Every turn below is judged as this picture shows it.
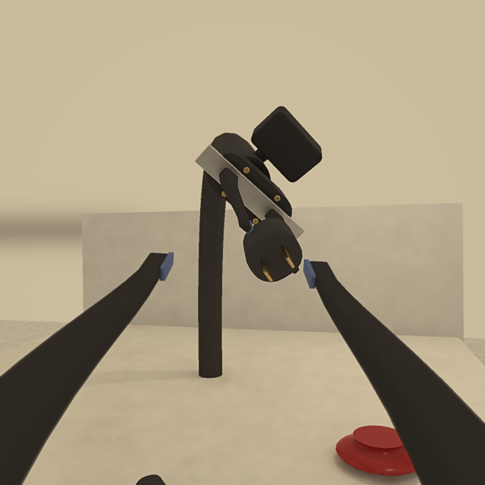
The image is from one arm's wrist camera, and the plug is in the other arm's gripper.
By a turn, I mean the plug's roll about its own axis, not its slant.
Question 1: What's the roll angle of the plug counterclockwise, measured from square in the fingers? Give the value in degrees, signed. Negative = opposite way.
-14
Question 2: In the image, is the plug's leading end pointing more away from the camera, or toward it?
toward
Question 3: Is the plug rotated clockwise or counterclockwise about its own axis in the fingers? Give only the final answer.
clockwise
